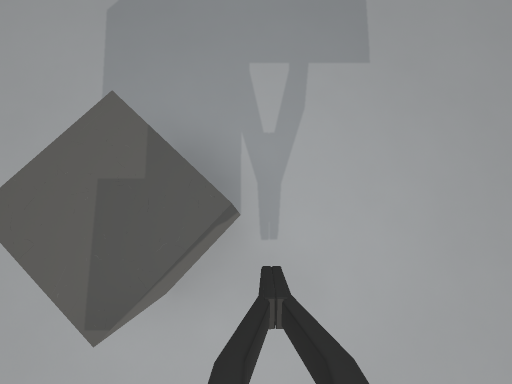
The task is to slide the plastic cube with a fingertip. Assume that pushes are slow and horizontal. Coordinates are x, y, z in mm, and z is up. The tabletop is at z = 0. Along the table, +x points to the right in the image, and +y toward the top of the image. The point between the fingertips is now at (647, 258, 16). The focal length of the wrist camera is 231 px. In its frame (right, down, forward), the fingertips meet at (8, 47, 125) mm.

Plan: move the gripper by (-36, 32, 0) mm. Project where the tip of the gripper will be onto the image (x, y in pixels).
(206, 220)

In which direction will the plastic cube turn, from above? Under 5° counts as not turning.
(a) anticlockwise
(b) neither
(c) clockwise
a

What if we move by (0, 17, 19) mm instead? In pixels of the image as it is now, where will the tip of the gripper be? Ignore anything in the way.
(274, 249)

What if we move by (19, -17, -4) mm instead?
(306, 309)
